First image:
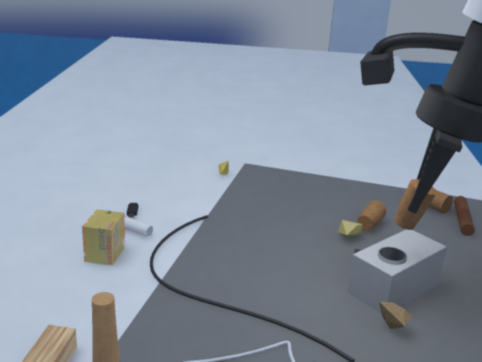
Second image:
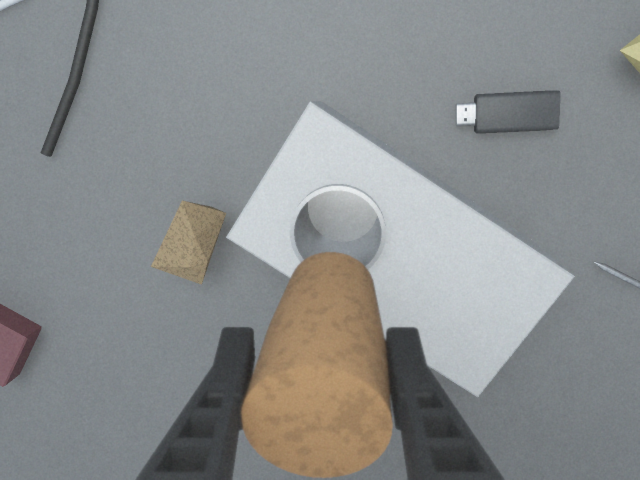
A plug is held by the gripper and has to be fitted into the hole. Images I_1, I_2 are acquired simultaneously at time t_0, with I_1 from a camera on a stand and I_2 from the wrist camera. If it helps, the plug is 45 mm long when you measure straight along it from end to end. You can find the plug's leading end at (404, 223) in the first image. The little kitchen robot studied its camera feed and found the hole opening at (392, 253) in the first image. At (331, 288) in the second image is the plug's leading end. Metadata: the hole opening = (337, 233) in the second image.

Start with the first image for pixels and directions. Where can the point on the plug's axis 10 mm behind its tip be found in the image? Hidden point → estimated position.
(408, 215)
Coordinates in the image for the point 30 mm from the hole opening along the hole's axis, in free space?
(397, 228)
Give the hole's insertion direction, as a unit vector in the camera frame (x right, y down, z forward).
[-0.05, 0.91, 0.41]
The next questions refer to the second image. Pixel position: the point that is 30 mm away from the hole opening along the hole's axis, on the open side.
(332, 259)
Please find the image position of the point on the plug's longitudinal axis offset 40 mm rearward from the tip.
(318, 405)
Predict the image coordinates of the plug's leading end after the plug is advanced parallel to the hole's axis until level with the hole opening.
(338, 251)
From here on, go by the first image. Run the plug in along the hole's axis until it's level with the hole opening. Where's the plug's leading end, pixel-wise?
(398, 254)
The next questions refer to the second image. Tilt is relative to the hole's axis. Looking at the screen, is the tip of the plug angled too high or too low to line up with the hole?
Too high
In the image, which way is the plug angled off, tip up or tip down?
Tip up
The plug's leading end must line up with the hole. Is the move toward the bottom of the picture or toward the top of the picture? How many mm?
up, 6 mm
